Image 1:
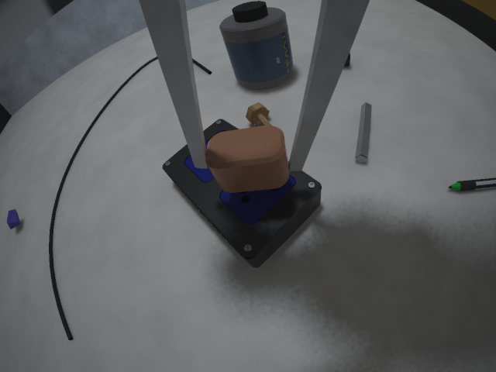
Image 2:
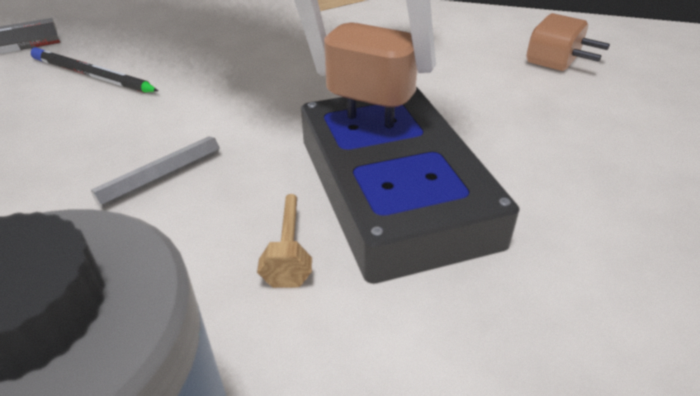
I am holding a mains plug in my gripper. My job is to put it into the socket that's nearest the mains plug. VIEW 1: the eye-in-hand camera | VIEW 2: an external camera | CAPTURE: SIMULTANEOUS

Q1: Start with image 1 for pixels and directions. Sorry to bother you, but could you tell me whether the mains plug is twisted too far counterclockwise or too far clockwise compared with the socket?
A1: Clockwise
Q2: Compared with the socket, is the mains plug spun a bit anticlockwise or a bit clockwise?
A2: clockwise
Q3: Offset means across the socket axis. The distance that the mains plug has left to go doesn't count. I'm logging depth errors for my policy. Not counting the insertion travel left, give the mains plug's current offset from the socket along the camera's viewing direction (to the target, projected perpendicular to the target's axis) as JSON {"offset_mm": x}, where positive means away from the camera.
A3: {"offset_mm": -1.2}
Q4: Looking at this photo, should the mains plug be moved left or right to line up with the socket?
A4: It should be moved left.
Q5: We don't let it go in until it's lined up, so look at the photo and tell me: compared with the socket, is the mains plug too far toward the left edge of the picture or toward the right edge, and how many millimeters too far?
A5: Toward the right edge, 1.2 mm
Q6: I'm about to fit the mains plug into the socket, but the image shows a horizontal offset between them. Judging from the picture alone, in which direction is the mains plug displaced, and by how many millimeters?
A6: Right, 1.2 mm.
